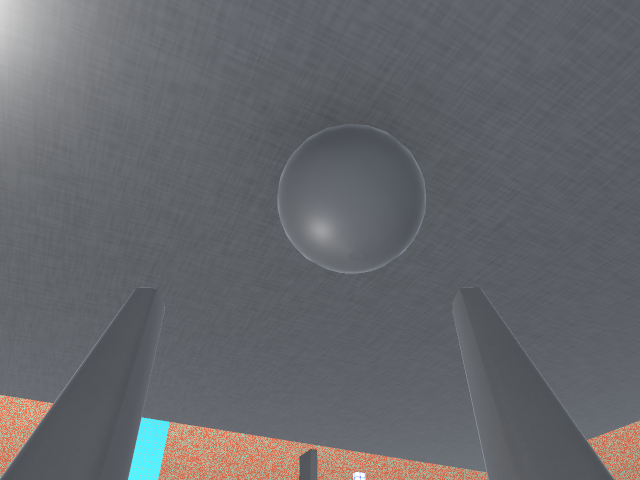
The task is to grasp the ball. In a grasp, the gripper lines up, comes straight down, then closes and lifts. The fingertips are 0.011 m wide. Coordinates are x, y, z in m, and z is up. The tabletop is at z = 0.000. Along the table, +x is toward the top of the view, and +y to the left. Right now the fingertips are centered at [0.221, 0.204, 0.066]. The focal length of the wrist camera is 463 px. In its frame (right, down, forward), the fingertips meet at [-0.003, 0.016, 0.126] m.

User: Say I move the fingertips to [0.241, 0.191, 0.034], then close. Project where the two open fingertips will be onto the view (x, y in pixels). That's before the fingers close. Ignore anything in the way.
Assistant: [212, 161] and [491, 163]

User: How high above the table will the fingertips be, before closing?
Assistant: 0.034 m

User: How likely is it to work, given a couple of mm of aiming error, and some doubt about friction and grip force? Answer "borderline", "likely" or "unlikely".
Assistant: unlikely

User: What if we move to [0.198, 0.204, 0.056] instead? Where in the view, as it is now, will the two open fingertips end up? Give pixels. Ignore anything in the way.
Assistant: [185, 312] and [434, 312]

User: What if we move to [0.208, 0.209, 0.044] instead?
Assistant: [171, 262] and [418, 262]

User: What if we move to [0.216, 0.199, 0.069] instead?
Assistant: [182, 315] and [471, 314]
